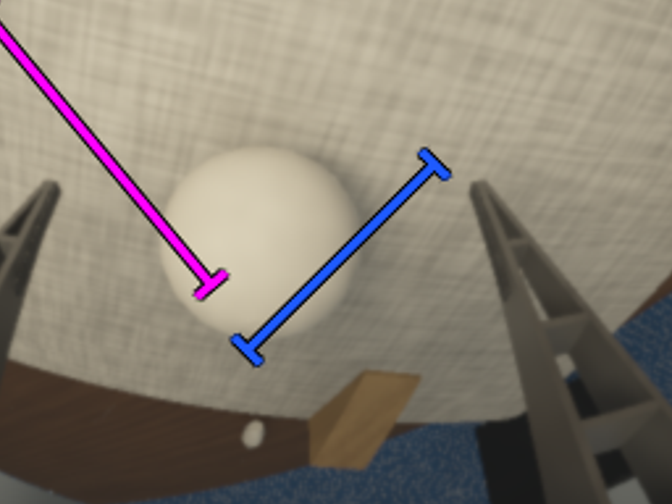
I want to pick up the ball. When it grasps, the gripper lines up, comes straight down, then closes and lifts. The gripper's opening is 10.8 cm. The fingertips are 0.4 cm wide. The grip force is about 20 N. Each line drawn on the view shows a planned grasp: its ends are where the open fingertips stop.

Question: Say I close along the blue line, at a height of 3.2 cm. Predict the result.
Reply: It slips out as the fingers close.
